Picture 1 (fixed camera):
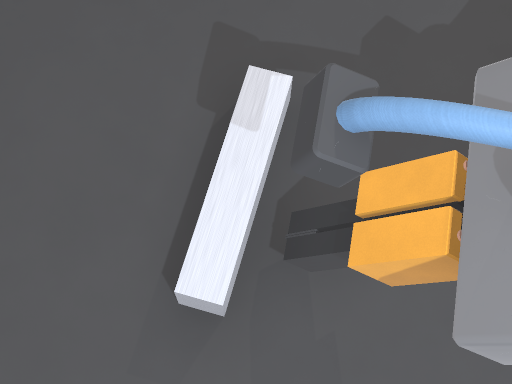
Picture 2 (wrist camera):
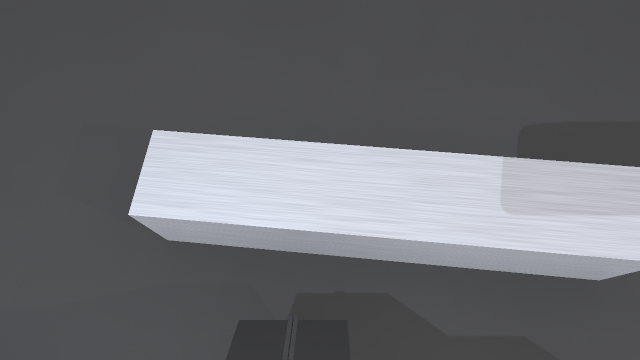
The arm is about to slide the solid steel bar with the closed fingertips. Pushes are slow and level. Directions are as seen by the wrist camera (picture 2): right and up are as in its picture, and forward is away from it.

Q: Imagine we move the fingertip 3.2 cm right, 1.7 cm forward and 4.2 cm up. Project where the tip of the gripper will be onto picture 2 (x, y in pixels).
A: [396, 196]

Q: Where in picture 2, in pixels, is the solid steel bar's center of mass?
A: [383, 207]

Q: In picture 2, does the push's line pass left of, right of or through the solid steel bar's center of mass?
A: Through it

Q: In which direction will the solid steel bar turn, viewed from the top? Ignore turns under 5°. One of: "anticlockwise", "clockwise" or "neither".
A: neither
